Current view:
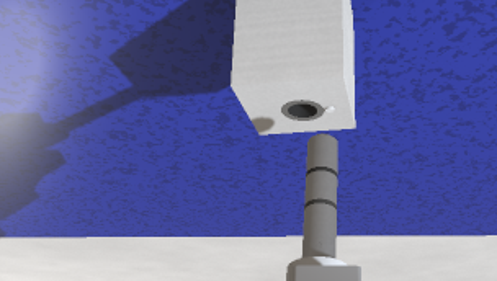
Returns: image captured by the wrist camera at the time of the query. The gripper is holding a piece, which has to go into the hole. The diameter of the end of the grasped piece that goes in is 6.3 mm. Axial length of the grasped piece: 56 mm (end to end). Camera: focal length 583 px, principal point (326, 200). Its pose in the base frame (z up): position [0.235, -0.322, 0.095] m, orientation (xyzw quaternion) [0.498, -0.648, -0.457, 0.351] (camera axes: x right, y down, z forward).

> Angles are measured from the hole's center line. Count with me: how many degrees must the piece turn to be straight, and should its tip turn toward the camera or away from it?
12 degrees, toward the camera.

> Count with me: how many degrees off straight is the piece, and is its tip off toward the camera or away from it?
12 degrees, away from the camera.

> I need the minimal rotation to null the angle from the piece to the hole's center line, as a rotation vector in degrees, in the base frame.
[-2, -12, 0]

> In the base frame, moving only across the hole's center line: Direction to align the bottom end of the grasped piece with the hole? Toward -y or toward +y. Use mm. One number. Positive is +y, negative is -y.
6.0

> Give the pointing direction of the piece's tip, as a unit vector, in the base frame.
[-0.20, 0.03, -0.98]

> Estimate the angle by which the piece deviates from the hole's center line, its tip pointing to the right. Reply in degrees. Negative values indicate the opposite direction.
2

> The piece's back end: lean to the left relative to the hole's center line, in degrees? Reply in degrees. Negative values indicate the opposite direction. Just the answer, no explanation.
2

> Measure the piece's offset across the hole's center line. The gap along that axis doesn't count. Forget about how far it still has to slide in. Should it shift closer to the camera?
No

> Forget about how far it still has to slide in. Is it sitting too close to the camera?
Yes

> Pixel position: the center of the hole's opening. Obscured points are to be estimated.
(302, 110)

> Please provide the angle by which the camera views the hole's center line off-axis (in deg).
62°

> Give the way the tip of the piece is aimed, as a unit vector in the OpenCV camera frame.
[0.02, -0.85, 0.52]

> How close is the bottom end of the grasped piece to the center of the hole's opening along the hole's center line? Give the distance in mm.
10.2 mm

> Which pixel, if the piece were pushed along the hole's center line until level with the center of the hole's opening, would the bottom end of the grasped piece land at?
(322, 97)
